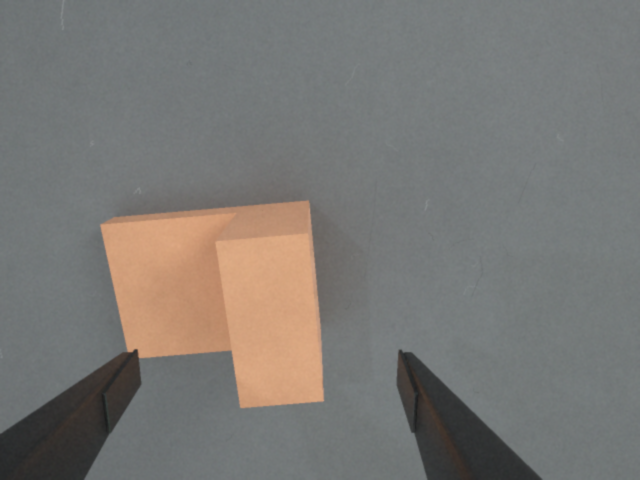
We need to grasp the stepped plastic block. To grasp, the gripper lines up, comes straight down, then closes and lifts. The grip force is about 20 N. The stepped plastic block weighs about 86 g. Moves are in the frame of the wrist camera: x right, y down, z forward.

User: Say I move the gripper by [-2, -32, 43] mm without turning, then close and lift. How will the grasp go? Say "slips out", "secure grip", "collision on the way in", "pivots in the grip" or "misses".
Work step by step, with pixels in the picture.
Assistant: Open fingertips: [183, 234] and [369, 235]
Their height above the table: 21 mm
Way in: clear.
The fingers overlap it by 27 mm from their tips.
Width at the pads: 25 mm
Once gripped, the pads press on it head-on.
Weight: about 86 g
Center of mass: [246, 290], 23 mm horizontally from the middle of where it's gripped
The pads can hold that.
Answer: secure grip
